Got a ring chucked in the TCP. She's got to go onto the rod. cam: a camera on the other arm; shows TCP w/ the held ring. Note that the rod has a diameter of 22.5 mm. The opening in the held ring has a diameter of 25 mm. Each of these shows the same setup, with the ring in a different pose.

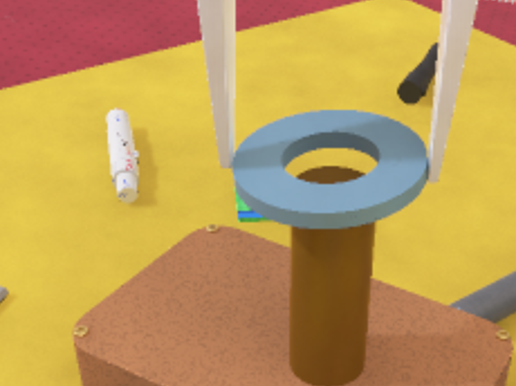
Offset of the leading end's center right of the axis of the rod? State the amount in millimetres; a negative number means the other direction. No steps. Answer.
-0.9

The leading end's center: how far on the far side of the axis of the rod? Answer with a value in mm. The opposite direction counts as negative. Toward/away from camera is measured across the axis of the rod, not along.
2.7

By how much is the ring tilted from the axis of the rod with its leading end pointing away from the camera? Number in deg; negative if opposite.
2

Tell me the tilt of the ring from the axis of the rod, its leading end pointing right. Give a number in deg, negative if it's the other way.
6

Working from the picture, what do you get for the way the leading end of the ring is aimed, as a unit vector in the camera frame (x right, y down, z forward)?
[0.00, 0.78, 0.63]

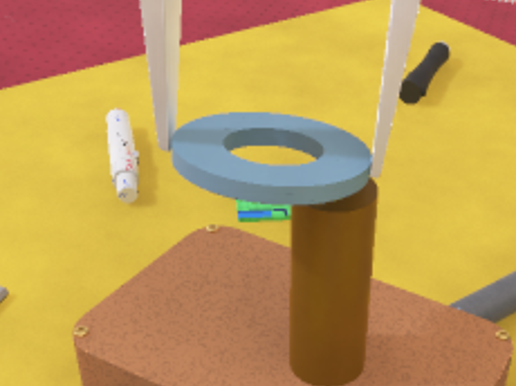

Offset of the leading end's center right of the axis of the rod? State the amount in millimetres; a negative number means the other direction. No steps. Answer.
-15.7

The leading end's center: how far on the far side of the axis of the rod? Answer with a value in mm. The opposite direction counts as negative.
2.9

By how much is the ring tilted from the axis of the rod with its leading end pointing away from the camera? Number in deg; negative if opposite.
-8

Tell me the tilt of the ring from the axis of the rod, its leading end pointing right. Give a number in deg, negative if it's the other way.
-4

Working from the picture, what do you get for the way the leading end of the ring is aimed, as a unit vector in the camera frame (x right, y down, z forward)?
[-0.15, 0.87, 0.47]

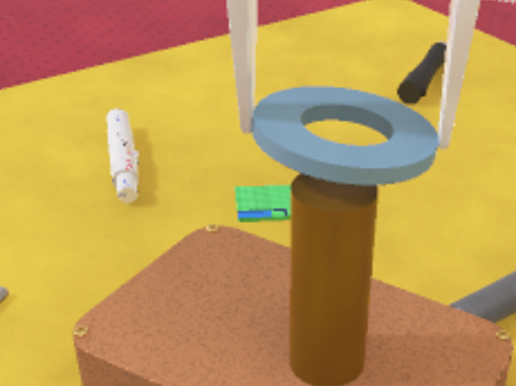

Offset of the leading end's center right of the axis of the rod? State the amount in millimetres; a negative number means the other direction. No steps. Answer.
2.1

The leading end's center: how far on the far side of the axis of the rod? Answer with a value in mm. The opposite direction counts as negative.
16.4

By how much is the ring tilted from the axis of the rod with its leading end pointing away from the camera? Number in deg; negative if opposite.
-3

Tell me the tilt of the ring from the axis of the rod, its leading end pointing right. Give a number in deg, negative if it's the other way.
-5

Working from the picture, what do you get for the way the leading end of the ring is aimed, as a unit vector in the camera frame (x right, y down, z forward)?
[-0.18, 0.82, 0.54]

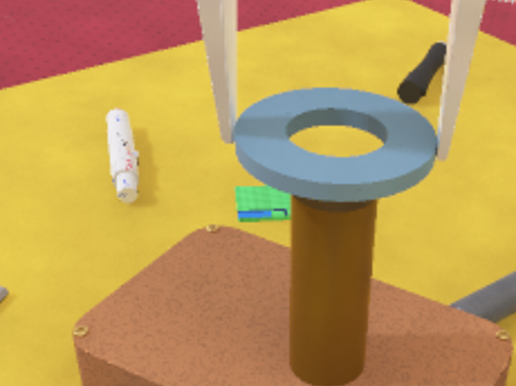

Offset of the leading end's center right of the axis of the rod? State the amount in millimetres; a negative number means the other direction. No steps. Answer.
0.0

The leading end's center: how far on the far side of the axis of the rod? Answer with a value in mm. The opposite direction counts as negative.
0.0

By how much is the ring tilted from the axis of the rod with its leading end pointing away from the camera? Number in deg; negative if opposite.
0

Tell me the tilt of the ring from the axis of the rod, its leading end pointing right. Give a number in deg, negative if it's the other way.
0

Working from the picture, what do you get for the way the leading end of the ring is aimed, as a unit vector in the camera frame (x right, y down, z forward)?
[-0.10, 0.80, 0.60]

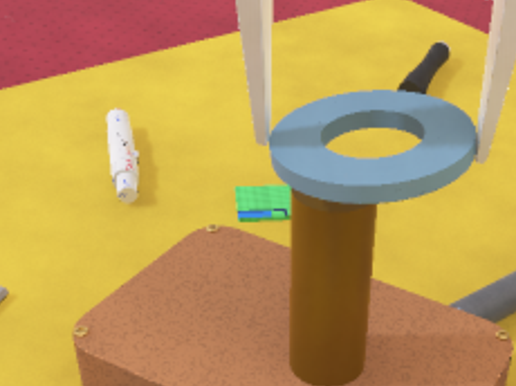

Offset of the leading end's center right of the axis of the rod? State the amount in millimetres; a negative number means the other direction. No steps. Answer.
9.1

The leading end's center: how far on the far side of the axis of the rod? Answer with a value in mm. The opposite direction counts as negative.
-5.1

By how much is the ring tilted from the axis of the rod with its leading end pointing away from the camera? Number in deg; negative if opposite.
-1

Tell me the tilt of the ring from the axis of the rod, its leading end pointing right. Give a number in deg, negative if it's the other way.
7

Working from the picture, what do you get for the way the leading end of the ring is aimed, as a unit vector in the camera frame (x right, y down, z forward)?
[0.03, 0.81, 0.59]

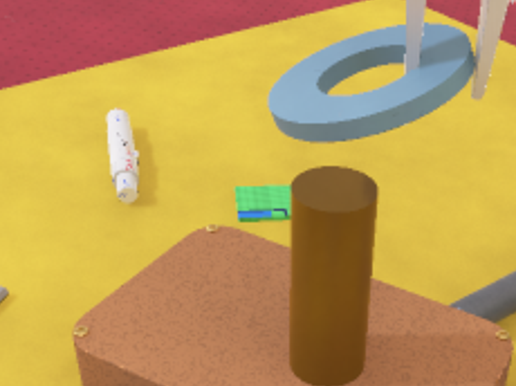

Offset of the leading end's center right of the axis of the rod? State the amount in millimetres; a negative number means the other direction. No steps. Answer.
8.2

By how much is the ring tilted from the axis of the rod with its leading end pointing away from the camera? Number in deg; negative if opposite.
-1

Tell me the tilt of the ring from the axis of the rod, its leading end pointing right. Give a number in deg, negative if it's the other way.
20

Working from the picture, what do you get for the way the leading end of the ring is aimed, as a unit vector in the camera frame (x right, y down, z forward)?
[0.26, 0.78, 0.58]

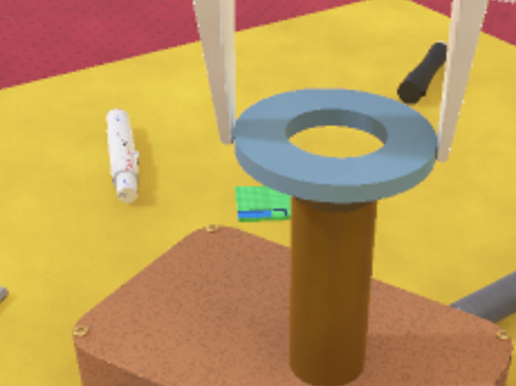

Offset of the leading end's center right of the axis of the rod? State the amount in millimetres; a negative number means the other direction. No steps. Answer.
0.0

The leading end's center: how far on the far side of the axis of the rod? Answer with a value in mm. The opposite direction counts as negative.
-1.2

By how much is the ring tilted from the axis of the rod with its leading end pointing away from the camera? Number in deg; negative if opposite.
0

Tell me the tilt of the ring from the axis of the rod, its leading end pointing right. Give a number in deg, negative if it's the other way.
0

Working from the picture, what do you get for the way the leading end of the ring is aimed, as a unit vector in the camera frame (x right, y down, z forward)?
[-0.09, 0.80, 0.60]

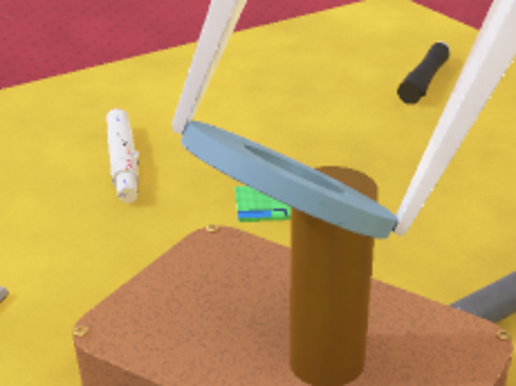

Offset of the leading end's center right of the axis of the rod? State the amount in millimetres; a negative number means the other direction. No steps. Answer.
-11.1

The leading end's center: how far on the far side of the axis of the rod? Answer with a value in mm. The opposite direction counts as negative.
-25.2

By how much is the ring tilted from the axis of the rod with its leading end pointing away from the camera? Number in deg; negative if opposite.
-26

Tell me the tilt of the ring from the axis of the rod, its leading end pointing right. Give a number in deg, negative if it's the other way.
-23

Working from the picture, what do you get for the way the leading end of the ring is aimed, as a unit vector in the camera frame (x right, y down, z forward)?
[-0.44, 0.89, 0.13]
